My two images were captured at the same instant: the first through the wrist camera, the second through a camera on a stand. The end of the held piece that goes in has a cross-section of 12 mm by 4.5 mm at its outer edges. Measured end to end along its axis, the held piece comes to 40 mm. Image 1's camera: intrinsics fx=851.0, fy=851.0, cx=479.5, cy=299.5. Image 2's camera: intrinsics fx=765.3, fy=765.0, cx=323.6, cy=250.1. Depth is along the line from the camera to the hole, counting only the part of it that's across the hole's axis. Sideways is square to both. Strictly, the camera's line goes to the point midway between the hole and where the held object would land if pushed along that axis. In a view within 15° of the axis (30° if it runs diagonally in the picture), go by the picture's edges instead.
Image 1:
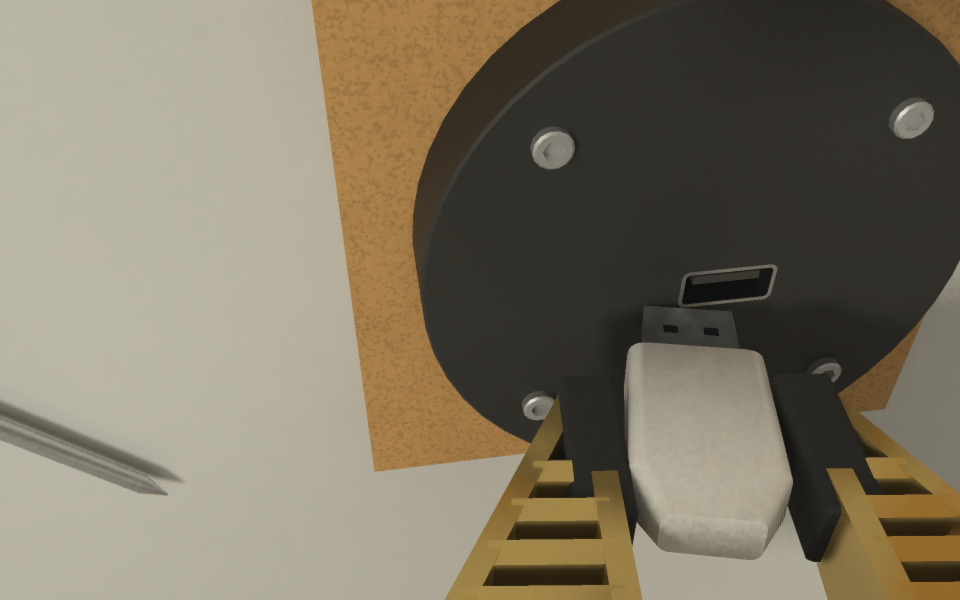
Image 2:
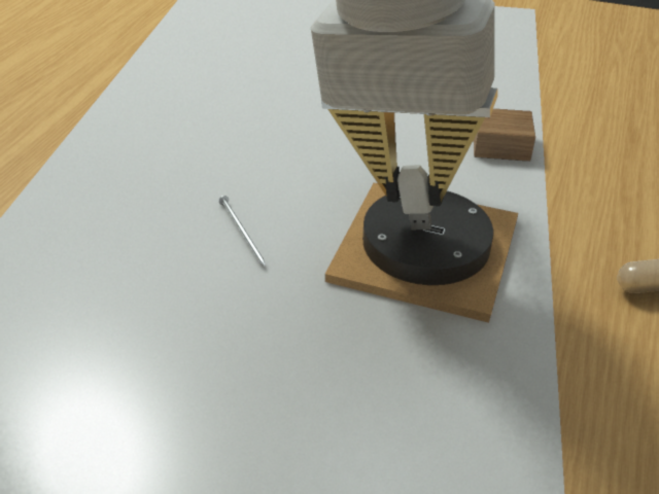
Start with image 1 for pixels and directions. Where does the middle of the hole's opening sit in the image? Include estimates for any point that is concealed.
(727, 285)

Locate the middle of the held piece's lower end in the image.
(686, 321)

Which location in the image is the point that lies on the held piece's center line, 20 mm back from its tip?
(696, 411)

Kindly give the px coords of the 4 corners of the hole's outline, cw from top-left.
(686, 275), (774, 266), (766, 295), (681, 304)

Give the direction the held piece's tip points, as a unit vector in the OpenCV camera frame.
[0.14, -0.52, 0.84]

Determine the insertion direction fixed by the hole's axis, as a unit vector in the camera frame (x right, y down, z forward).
[-0.15, -0.63, 0.77]

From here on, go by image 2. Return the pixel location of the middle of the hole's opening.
(433, 229)

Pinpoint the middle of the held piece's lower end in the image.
(421, 228)

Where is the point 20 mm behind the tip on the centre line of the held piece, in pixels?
(416, 198)

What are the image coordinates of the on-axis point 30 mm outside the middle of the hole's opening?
(438, 188)

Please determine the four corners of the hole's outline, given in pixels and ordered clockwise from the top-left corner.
(423, 224), (444, 228), (442, 234), (421, 229)

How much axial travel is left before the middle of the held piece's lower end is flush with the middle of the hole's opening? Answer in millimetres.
2.0 mm

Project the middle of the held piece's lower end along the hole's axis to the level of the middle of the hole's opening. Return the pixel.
(421, 230)

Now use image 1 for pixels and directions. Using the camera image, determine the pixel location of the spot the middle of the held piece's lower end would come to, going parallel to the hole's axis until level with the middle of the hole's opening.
(681, 311)

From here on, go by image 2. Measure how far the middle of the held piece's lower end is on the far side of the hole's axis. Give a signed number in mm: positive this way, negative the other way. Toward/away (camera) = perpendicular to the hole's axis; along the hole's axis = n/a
-2.8

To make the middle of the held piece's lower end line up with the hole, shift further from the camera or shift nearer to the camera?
Further

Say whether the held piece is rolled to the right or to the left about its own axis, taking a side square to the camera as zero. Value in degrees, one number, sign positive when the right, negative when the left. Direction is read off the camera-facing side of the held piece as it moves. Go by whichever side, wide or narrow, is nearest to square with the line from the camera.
-19

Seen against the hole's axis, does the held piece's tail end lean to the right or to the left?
Left

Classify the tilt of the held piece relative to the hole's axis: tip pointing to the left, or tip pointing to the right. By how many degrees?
15 deg right

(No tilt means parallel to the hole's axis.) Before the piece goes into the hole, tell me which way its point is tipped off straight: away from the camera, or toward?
Toward

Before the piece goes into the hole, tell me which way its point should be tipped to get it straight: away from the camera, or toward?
Away

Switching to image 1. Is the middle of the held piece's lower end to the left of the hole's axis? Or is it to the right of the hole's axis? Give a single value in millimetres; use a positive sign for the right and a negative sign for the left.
-7.3

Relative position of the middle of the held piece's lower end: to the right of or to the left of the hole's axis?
Left

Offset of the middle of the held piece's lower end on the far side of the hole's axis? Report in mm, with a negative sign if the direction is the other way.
0.3
